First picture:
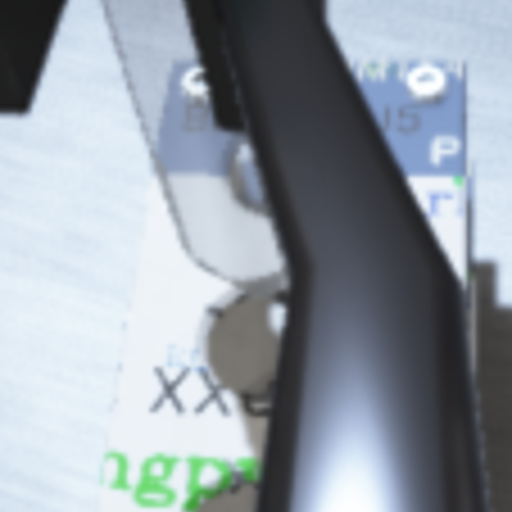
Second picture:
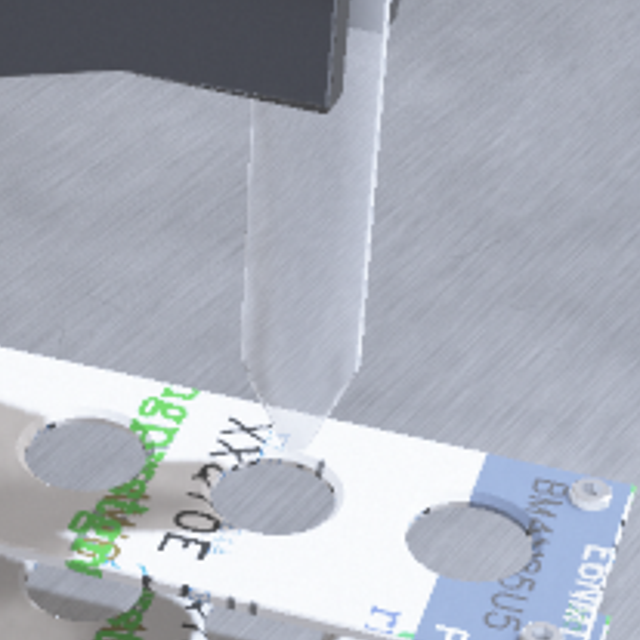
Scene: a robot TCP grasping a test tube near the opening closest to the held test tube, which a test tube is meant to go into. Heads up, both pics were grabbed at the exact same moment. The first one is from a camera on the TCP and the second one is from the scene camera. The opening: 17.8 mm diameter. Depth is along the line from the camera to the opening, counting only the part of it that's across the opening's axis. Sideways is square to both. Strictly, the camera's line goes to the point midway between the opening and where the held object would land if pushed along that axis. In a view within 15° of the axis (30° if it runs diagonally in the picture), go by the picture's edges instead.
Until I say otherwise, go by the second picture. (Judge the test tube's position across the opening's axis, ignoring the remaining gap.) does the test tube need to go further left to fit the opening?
yes
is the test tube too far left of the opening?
no
